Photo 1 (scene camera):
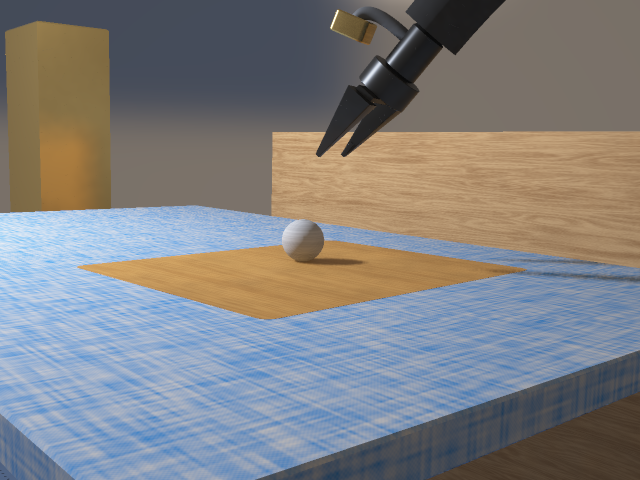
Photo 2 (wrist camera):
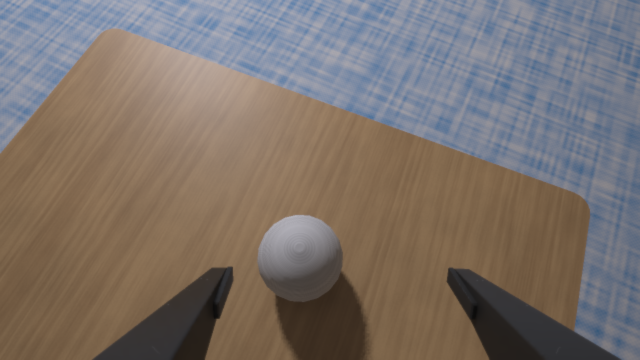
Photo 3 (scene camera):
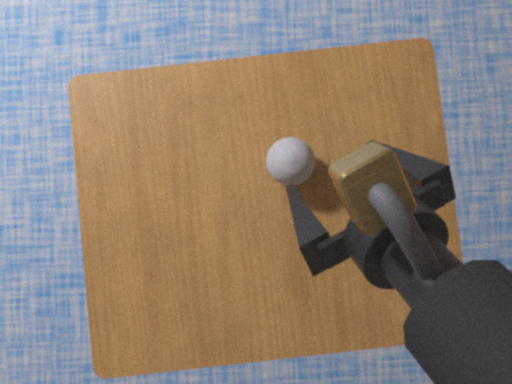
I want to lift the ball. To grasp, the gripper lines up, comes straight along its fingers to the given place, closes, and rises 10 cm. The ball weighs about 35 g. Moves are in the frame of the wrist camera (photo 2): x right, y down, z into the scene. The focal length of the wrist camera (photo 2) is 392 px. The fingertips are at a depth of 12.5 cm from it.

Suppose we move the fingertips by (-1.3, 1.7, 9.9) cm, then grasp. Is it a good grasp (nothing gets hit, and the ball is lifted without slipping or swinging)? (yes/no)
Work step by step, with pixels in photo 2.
Open fingertips: (249, 262) and (368, 263)
Their height above the table: 2.2 cm
Way in: clear.
The fingers overlap it by 2.4 cm from their tips.
Width at the pads: 4.8 cm
Once gripped, the pads press on it head-on.
Weight: about 35 g
Center of mass: (300, 257)
The pads can hold that.
Answer: yes
